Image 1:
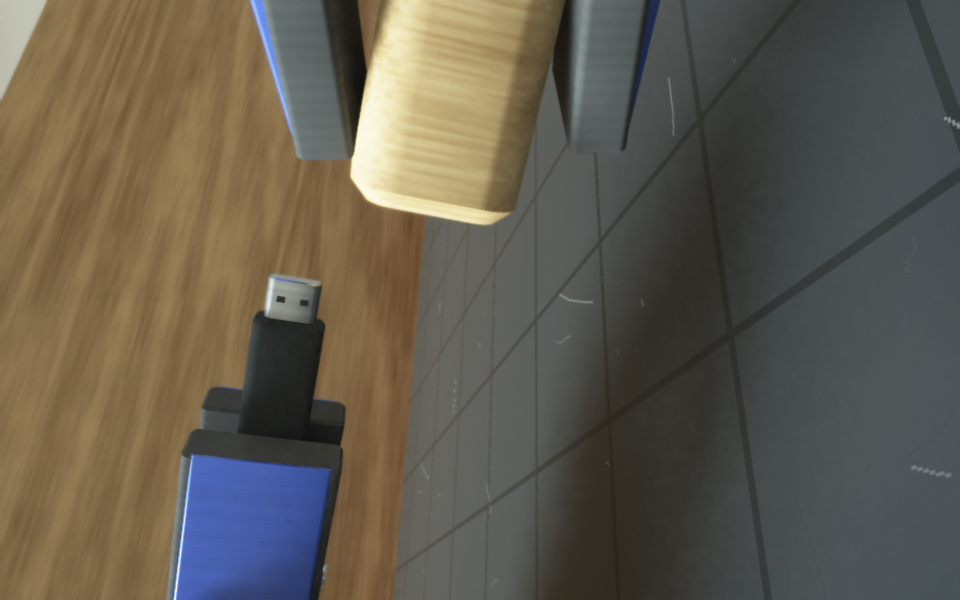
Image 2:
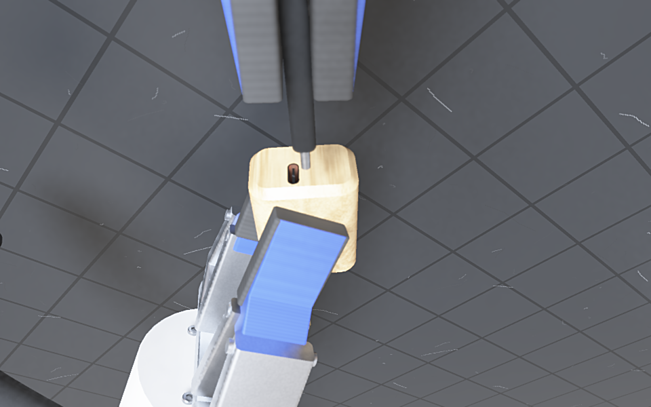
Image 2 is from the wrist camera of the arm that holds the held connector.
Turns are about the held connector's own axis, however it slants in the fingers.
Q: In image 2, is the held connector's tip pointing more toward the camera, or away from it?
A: Away
